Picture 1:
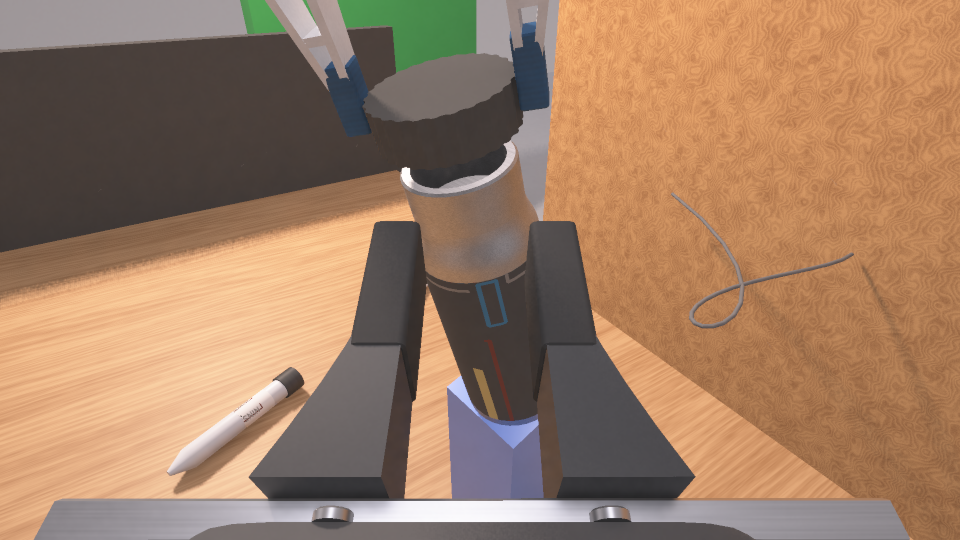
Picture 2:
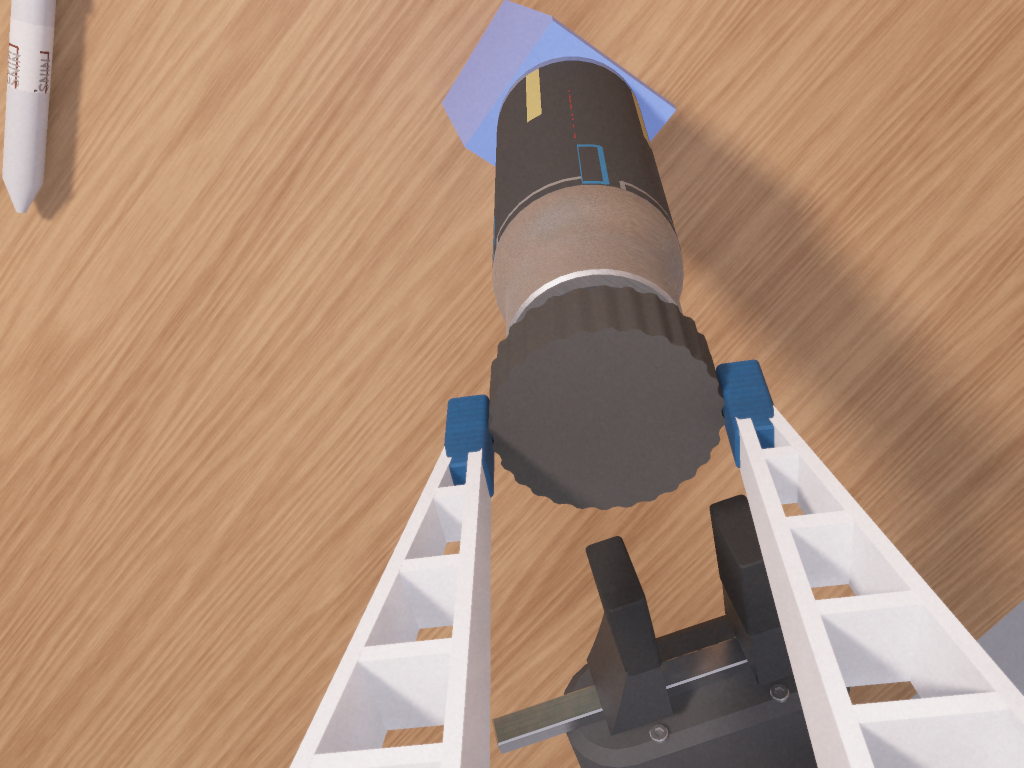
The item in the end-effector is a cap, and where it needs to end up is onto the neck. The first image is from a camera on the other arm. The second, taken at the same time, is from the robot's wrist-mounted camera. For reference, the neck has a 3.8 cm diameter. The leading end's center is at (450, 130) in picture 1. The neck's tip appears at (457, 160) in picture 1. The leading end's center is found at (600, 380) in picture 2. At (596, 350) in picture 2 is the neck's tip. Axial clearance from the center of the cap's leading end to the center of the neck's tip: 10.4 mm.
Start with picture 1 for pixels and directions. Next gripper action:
It's lined up and straight, so push it straight on.
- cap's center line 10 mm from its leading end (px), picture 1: (442, 98)
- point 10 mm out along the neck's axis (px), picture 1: (450, 131)
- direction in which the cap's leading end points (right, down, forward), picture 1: [0.20, 0.73, 0.65]
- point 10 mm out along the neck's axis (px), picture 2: (600, 378)
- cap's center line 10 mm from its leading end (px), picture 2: (604, 411)
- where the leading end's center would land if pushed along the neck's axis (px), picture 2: (597, 350)
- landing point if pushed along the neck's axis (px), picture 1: (458, 160)
